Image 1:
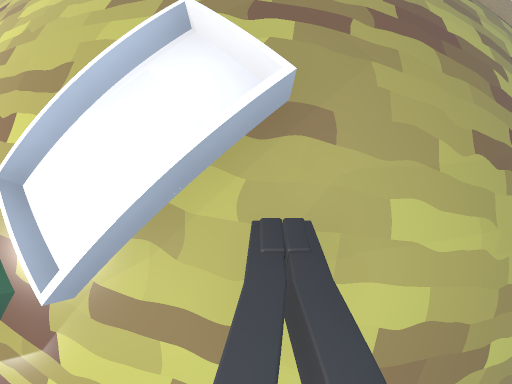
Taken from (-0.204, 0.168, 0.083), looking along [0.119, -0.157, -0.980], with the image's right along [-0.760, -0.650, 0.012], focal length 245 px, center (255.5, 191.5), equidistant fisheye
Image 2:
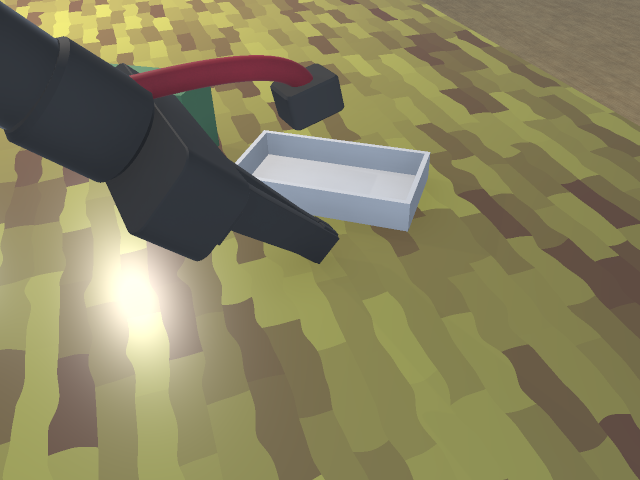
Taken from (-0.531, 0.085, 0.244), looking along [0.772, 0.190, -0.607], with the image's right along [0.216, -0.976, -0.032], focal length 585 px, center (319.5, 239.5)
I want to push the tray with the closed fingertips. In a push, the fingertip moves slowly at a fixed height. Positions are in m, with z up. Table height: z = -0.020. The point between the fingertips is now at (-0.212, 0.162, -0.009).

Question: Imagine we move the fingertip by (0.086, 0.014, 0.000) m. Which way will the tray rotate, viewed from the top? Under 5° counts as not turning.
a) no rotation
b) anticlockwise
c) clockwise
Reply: a
